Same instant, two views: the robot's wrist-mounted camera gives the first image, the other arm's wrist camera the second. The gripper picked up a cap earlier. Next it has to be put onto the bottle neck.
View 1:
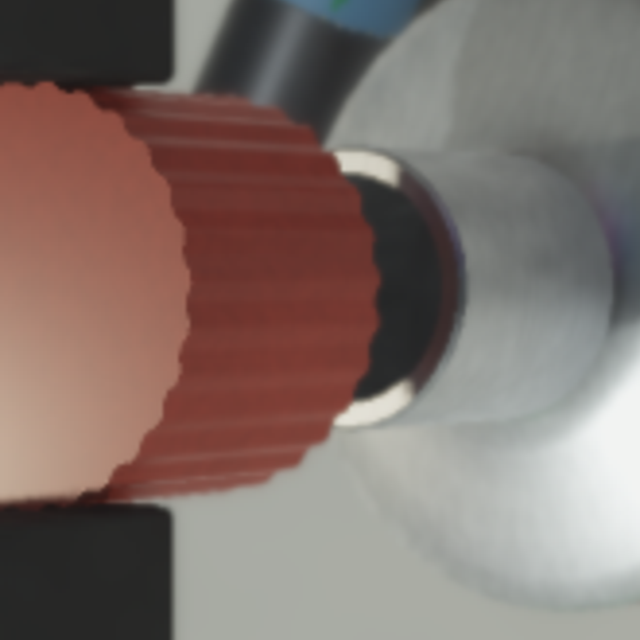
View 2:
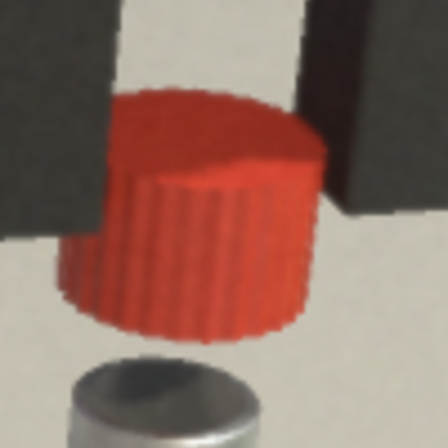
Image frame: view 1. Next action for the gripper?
It's lined up and straight, so slide it straight on.

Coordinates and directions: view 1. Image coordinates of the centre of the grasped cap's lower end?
(219, 293)

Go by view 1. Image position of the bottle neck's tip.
(346, 288)

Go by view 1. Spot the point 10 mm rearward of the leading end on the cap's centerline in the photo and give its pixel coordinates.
(65, 295)

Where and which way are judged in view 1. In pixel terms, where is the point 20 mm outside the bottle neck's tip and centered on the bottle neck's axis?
(55, 291)

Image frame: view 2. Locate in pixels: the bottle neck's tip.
(166, 397)

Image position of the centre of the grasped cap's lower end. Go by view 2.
(181, 287)

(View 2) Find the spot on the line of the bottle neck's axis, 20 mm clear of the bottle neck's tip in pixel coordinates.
(191, 161)

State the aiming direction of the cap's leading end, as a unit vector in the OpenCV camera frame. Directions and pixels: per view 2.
[-0.05, 0.88, 0.47]

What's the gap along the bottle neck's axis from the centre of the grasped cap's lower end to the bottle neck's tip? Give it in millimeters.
9.4 mm

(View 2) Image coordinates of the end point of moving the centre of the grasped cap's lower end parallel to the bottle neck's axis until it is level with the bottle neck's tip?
(169, 397)

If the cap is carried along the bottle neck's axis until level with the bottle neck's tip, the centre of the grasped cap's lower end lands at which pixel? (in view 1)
(346, 292)
